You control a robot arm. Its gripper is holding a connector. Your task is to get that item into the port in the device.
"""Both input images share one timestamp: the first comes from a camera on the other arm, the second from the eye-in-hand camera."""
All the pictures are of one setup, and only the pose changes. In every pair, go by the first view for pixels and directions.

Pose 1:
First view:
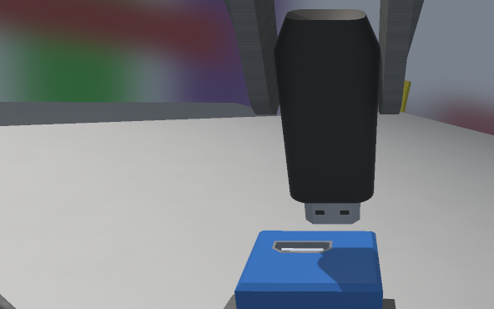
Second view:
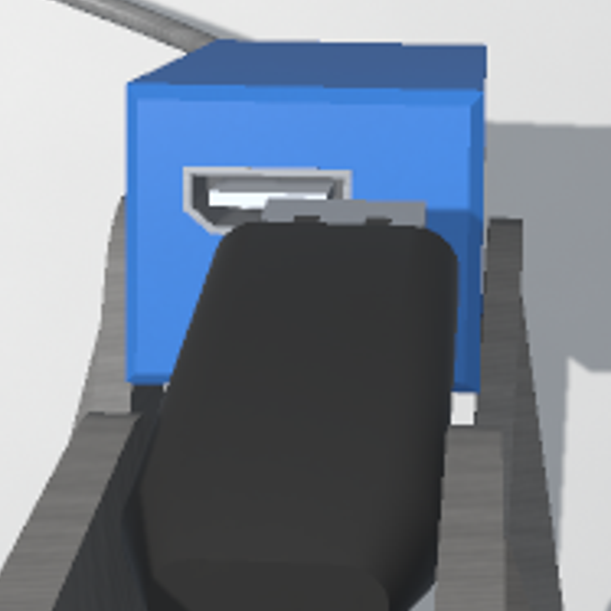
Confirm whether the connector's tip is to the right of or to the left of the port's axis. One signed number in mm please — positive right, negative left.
8

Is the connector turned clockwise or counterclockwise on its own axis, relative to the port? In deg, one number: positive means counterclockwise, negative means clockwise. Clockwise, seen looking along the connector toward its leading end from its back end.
0

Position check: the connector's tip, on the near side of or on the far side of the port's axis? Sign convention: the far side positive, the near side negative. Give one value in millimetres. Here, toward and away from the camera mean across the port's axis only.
-1

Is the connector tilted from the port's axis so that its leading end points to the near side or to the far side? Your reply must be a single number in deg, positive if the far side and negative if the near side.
16
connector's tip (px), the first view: (332, 219)

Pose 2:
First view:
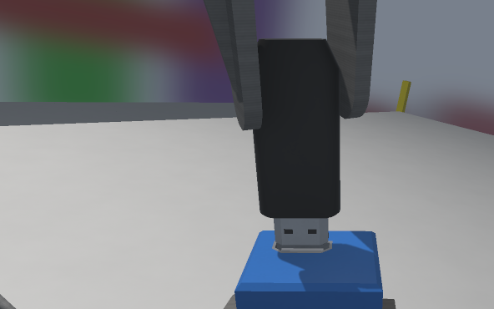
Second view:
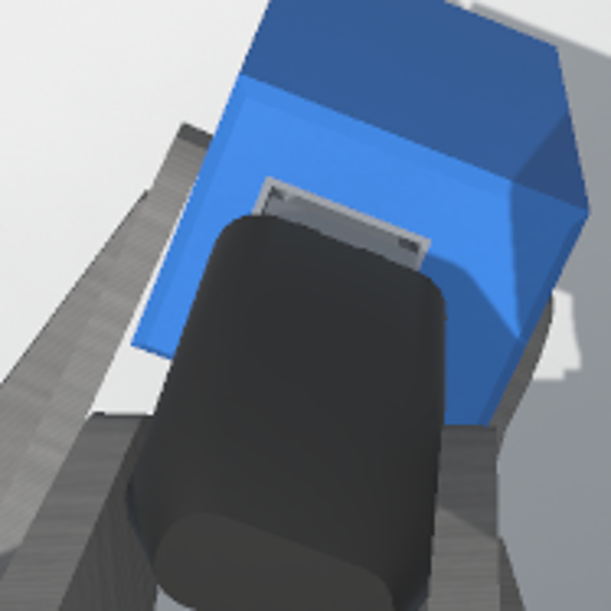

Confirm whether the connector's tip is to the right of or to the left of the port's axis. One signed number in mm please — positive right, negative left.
0

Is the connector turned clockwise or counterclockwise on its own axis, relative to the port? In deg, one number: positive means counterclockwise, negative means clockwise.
0

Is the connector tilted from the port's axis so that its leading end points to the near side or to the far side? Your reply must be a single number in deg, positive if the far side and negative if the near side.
0
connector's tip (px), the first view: (301, 241)

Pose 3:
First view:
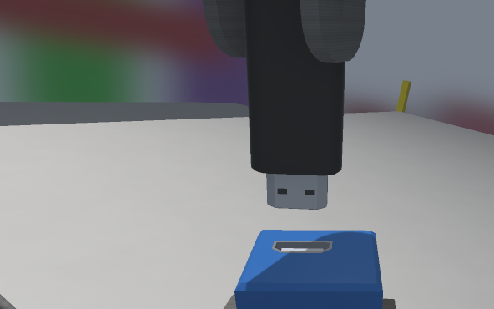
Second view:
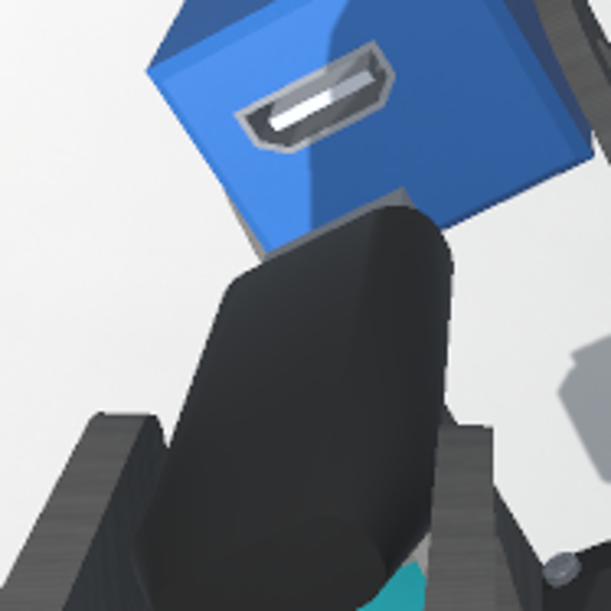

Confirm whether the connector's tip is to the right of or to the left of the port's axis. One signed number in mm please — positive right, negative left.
-1

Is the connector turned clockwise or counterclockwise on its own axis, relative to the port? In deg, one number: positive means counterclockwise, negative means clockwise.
-1

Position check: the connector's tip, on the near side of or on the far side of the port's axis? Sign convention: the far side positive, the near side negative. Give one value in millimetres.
-8

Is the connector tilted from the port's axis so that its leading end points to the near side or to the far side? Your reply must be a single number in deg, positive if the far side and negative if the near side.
-3
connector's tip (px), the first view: (297, 205)
